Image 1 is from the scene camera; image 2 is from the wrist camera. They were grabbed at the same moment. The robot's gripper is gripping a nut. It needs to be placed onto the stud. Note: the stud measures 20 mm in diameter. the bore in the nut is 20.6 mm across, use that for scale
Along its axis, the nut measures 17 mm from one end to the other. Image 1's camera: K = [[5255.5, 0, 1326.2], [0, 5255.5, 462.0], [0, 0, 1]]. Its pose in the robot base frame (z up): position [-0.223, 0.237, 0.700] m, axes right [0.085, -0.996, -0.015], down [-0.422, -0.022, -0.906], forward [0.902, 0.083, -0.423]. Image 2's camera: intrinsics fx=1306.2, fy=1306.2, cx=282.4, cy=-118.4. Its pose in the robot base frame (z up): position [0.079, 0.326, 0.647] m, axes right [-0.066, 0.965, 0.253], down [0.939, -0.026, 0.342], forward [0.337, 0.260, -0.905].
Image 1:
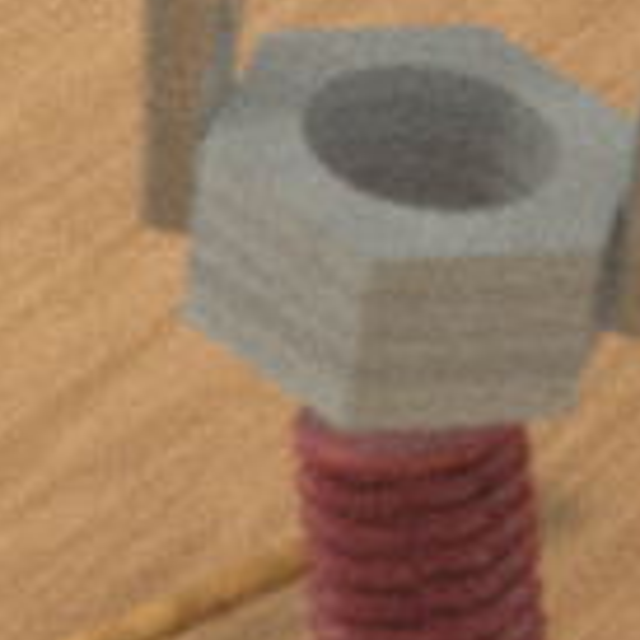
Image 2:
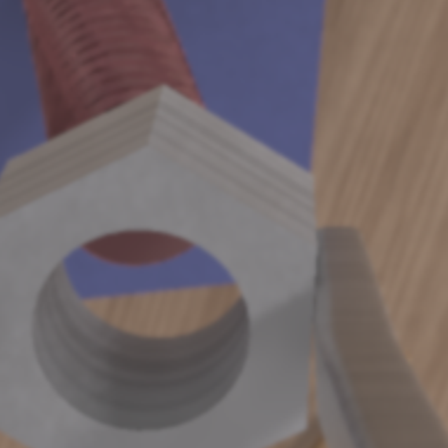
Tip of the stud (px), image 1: [407, 409]
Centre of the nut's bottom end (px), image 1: [402, 309]
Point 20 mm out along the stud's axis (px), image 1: [385, 183]
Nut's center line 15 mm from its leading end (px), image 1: [427, 158]
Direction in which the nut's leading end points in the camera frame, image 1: [-0.23, 0.79, 0.57]
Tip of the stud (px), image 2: [147, 196]
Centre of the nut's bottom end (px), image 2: [158, 248]
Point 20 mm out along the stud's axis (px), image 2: [179, 310]
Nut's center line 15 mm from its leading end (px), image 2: [143, 320]
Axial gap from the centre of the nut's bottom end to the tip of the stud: 8.6 mm
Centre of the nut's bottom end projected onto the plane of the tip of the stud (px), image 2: [145, 203]
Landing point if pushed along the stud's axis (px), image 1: [412, 405]
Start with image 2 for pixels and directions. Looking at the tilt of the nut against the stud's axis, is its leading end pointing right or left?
Right
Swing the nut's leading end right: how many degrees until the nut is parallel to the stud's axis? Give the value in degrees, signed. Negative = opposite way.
-12
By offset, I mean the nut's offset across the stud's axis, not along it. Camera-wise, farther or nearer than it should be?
Farther
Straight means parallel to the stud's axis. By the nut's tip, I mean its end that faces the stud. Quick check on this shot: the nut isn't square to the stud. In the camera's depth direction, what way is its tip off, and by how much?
Away from the camera, 13°
